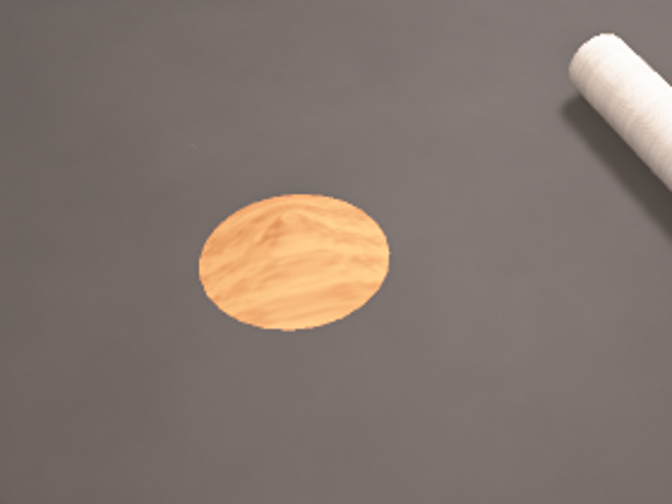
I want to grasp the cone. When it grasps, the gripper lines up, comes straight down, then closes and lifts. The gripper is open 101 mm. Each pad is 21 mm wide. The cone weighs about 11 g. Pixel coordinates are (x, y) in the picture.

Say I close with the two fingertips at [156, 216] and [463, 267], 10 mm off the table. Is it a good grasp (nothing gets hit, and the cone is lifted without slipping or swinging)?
No.
